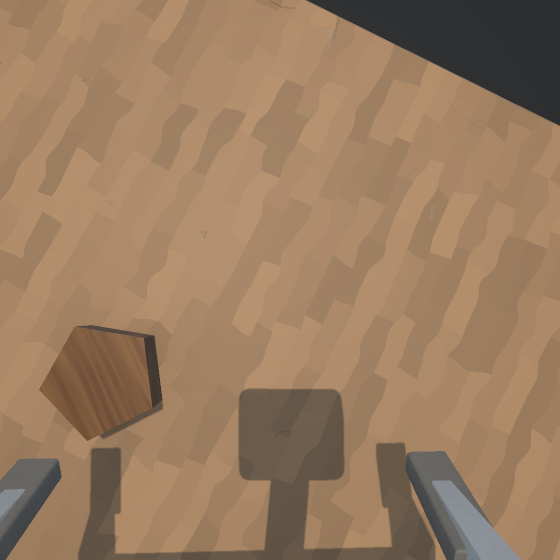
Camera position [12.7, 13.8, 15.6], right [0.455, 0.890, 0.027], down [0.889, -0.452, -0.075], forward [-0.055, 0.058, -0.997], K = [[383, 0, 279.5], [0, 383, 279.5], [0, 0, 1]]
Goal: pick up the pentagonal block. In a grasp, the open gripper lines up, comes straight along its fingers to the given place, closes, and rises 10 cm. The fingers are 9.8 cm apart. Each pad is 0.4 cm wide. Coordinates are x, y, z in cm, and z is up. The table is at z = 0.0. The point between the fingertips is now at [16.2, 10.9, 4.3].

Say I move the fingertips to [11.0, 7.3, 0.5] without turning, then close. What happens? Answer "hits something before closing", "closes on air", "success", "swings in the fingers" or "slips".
success

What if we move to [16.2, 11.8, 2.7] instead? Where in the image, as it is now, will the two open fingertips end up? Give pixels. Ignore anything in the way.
[114, 433] and [413, 428]

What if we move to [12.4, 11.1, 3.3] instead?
[29, 339] and [342, 336]

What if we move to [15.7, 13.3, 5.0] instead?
[121, 415] and [482, 409]
